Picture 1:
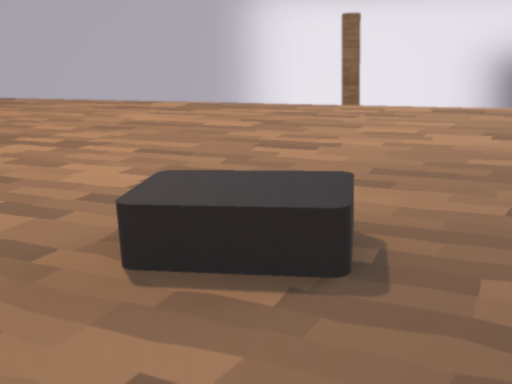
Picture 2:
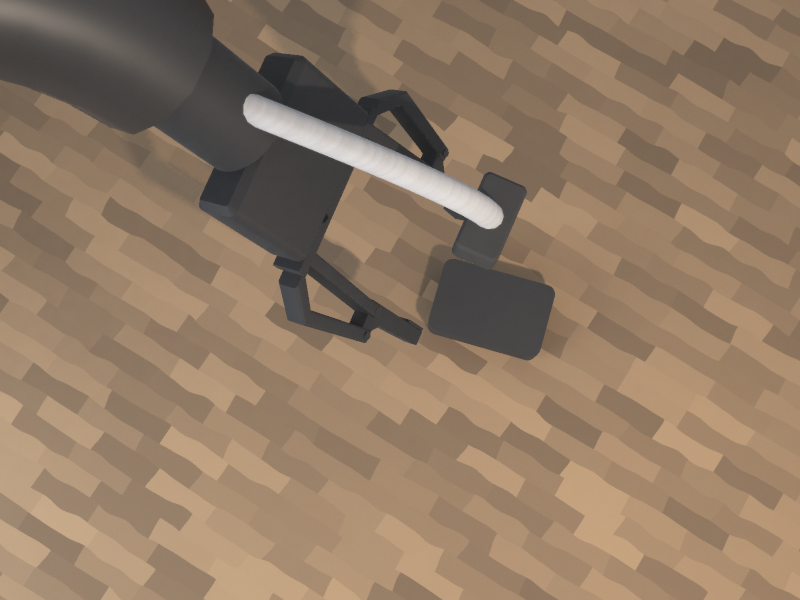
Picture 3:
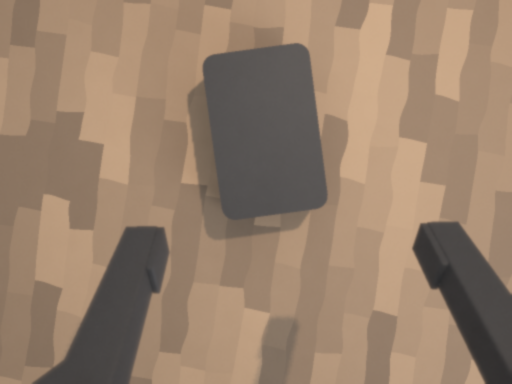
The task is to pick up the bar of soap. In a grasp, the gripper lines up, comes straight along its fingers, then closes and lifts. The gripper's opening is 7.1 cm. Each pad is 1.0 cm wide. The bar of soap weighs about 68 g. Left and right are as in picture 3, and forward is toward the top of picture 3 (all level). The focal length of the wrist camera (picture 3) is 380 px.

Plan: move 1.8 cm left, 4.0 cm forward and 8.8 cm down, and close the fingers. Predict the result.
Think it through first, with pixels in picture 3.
Open fingertips: (171, 134) and (309, 132)
Their height above the table: 0.2 cm
Way in: a finger hits the bar of soap at (324, 171).
Answer: A finger hits the bar of soap on the way in.
